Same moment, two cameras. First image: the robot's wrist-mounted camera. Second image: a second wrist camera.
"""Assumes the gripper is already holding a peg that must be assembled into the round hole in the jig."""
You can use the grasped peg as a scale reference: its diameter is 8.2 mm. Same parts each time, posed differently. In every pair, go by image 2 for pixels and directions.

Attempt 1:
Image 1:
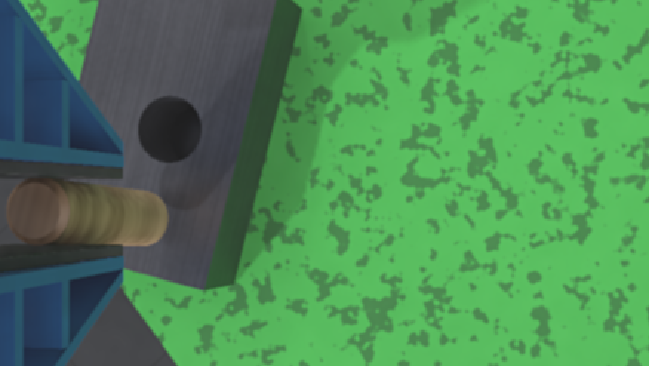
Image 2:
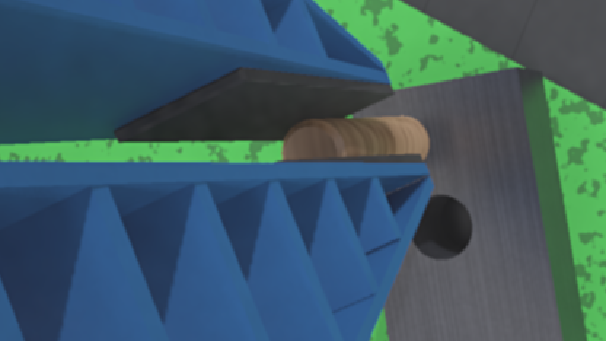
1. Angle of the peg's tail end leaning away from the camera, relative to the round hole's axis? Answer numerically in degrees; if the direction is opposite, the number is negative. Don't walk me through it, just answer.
-2

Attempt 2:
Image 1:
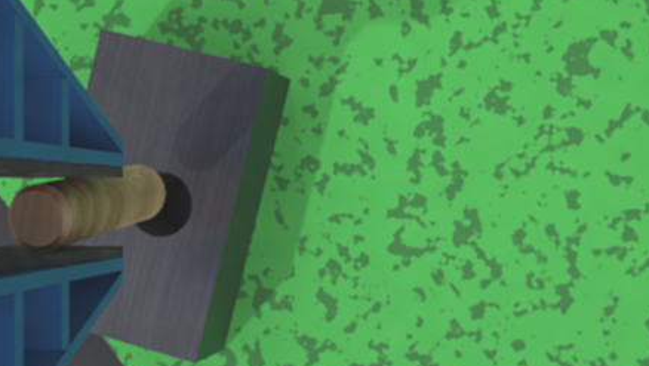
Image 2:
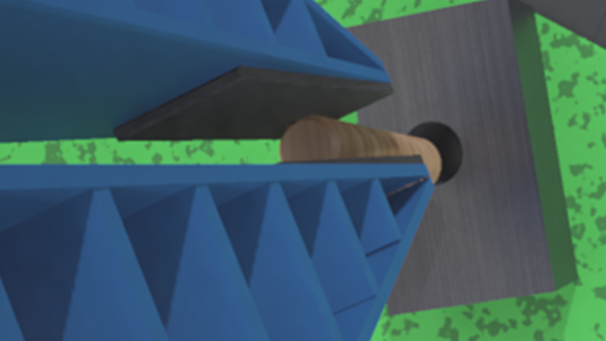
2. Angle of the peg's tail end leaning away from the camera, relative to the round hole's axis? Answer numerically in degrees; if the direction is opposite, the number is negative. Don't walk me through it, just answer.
2

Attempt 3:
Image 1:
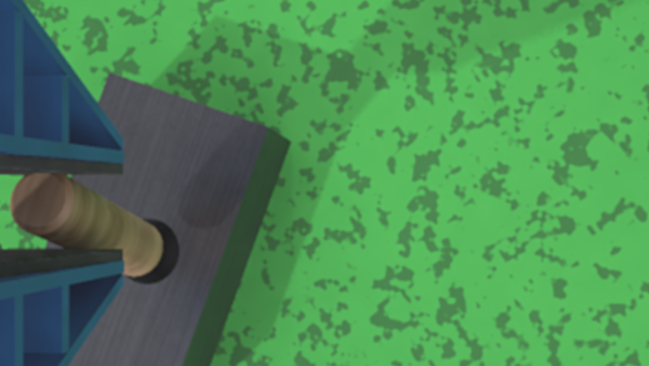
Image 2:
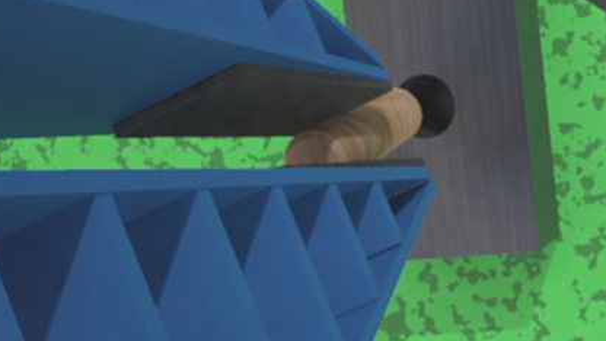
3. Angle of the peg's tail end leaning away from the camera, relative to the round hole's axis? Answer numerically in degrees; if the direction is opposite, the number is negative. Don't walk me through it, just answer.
-2
